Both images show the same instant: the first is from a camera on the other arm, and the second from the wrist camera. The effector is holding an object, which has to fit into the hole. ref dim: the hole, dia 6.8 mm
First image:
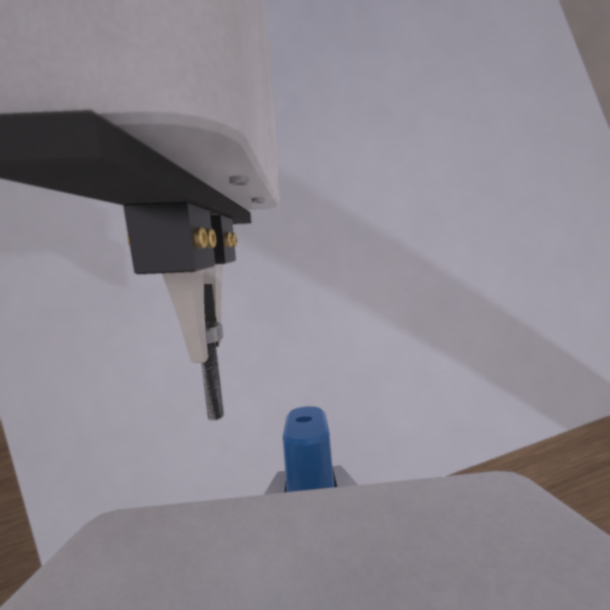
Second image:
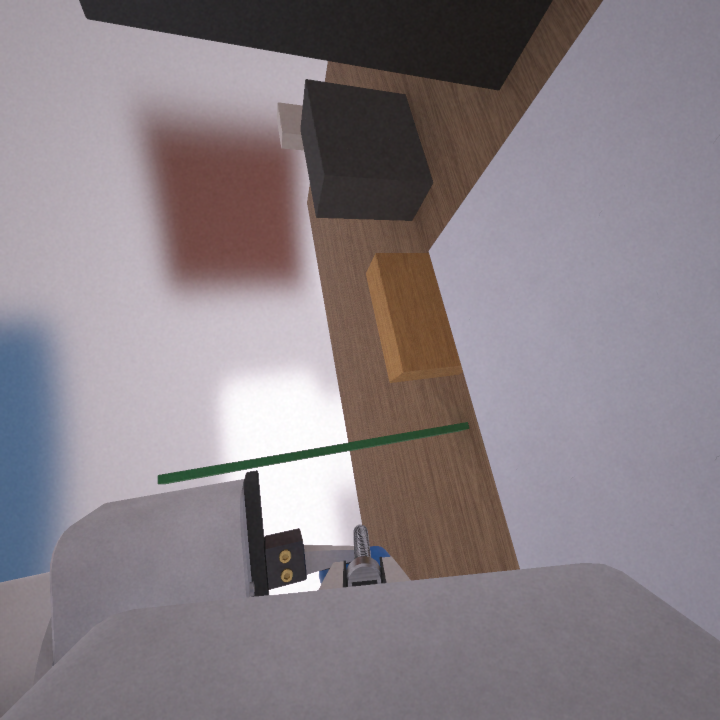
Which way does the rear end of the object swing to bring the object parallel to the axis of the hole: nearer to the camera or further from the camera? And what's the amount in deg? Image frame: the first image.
15° further

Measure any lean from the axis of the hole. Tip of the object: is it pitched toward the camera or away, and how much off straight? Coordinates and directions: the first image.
Away, 15°

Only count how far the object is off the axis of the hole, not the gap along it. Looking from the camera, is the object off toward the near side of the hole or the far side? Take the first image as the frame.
Near side

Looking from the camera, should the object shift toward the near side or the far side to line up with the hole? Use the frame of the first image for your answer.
Far side
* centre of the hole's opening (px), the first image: [303, 419]
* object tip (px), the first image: [215, 416]
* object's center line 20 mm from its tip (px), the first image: [209, 365]
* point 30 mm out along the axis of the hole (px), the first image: [297, 342]
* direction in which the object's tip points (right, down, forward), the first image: [0.04, 0.98, 0.21]
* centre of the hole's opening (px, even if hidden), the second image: [377, 601]
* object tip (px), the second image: [360, 531]
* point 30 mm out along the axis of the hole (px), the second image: [407, 652]
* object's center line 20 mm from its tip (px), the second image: [362, 557]
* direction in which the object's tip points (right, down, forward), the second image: [-0.03, 0.05, 1.00]
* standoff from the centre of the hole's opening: 6 mm
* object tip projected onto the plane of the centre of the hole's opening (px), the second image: [356, 526]
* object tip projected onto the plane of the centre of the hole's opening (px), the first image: [217, 432]

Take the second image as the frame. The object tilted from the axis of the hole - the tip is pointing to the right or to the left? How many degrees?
14° right

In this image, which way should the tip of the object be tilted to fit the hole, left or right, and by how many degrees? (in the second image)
Left, 14 degrees
